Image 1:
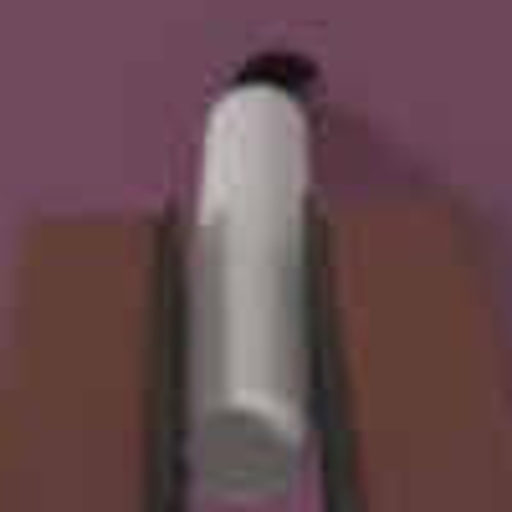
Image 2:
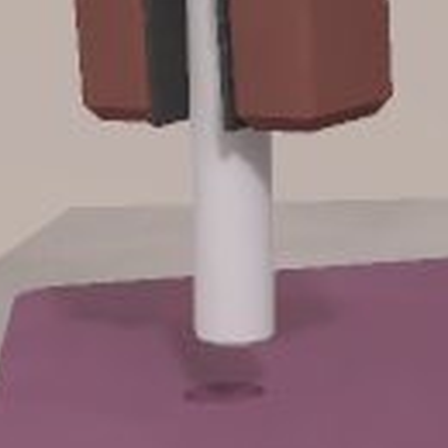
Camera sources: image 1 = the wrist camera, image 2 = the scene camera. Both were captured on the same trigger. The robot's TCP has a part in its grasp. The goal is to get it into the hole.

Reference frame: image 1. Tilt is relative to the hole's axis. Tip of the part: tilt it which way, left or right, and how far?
3° to the left

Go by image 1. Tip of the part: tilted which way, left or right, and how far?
3° to the right

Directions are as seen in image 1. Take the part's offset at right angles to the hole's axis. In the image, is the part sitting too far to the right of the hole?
No

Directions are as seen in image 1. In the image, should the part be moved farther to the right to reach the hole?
Yes

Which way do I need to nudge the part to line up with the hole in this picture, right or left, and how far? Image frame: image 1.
Right, 1.8 mm
